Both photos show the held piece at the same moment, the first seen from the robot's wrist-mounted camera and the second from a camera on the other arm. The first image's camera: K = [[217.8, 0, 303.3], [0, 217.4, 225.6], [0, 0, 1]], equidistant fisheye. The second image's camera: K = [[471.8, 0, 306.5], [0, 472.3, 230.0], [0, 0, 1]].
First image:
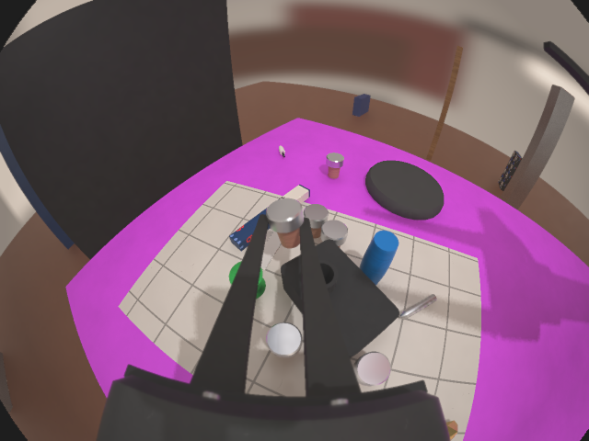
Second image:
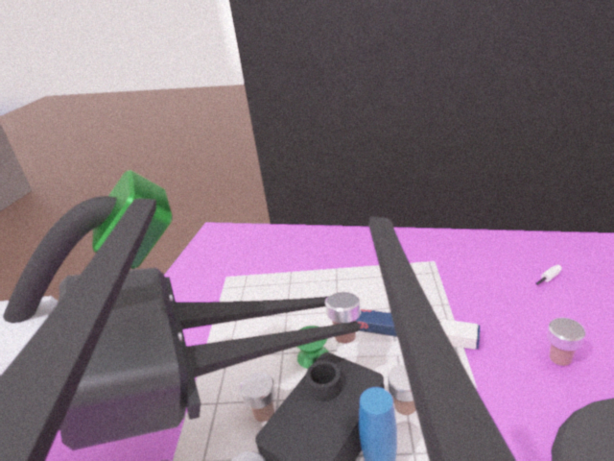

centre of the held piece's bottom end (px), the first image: [291, 240]
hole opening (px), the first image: [321, 273]
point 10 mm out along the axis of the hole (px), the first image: [322, 266]
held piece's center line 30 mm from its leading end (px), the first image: [284, 210]
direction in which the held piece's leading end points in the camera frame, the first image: [0.12, 0.72, 0.69]
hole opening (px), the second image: [322, 373]
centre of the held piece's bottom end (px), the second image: [345, 337]
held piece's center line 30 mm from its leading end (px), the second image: [342, 302]
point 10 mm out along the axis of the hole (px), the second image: [321, 363]
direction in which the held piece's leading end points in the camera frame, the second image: [0.09, 0.91, 0.39]
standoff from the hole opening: 0.0027 m
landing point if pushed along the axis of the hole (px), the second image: [345, 339]
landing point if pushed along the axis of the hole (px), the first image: [291, 242]
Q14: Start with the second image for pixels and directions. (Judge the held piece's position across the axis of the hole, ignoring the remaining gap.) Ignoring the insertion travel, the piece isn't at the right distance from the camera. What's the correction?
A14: Bring it closer to the camera.
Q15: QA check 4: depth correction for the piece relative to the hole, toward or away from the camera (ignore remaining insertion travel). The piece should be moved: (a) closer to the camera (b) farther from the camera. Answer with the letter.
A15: a
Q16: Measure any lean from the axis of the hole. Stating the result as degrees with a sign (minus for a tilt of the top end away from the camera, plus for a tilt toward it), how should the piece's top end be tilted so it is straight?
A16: +8°
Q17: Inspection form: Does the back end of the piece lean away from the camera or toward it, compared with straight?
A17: The back end leans 8° away from the camera.
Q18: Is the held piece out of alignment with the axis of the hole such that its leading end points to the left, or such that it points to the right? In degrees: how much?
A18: left, 2 deg
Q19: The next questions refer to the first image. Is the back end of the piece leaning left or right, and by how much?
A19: Left, 7°
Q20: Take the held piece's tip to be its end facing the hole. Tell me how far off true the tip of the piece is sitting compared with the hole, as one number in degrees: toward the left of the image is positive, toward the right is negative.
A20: -7°
